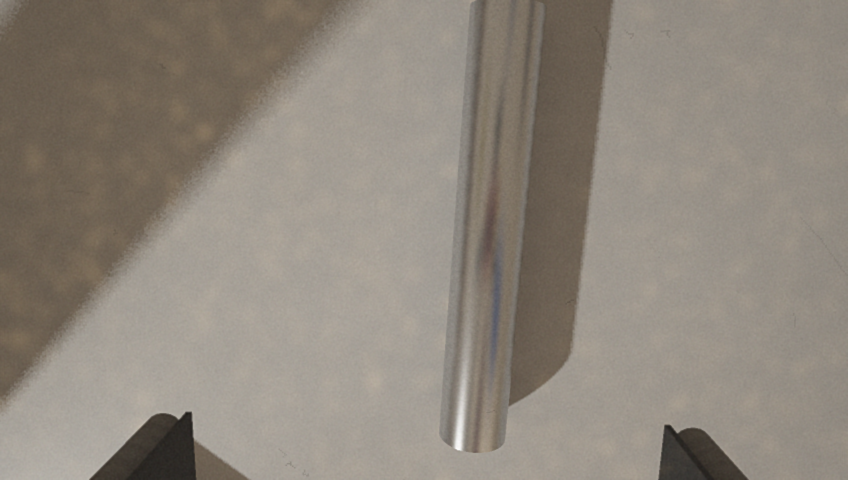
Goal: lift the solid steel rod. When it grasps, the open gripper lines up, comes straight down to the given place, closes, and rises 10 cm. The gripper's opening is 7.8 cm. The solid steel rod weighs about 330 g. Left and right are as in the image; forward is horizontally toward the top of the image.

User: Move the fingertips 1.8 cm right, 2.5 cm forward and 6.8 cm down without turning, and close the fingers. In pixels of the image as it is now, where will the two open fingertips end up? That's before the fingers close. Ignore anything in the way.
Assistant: (352, 239) and (633, 246)

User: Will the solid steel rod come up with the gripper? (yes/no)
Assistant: no

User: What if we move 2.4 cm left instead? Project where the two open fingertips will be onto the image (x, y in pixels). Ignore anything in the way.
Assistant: (56, 457) and (515, 471)

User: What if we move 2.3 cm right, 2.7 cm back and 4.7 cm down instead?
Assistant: (367, 450) and (670, 459)

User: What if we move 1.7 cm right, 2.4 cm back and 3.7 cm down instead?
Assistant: (335, 461) and (660, 470)

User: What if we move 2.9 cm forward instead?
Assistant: (181, 296) and (672, 308)
